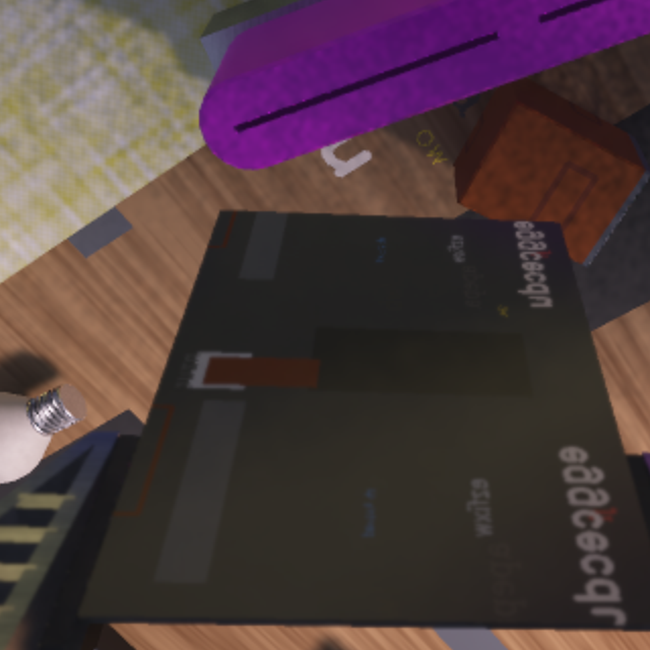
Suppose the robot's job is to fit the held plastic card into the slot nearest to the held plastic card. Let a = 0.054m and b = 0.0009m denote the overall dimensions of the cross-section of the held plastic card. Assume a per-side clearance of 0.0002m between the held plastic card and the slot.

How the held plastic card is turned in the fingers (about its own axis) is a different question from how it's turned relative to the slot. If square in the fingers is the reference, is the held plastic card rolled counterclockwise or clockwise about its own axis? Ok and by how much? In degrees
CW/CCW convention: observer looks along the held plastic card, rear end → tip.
1.0° counterclockwise
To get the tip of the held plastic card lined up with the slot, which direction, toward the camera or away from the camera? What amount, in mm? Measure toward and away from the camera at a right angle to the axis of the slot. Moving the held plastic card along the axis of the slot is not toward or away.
5.6 mm toward
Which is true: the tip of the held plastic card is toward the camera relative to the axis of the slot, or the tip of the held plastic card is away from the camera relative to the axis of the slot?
away
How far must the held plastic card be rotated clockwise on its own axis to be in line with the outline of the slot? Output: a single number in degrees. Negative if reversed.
-22.1
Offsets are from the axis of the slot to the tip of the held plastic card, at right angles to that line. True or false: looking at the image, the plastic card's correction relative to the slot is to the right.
False
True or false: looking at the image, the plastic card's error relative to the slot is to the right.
True
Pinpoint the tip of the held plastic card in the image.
[391, 218]
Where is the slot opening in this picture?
[363, 83]
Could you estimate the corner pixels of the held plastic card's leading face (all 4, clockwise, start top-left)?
[229, 209], [551, 221], [550, 226], [229, 214]
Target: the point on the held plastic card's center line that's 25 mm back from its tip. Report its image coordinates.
[389, 295]
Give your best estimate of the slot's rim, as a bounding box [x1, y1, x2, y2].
[238, 33, 494, 131]
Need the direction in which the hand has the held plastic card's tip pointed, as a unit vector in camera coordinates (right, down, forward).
[-0.03, -0.59, 0.81]
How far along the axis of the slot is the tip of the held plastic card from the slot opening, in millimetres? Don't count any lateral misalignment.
47.4 mm
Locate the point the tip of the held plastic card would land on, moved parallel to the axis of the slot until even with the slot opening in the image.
[394, 114]
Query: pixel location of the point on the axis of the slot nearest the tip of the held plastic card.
[353, 181]
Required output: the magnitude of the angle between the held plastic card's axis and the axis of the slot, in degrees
0.0
